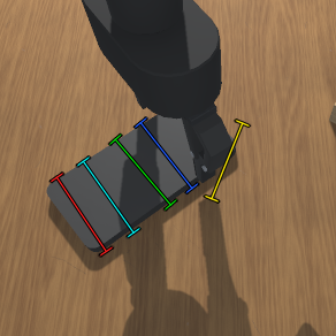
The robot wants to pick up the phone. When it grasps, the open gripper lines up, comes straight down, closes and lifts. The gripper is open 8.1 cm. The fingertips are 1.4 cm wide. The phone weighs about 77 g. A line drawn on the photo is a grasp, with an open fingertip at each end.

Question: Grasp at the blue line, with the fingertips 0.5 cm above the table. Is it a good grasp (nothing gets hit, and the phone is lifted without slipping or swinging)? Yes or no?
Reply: Yes
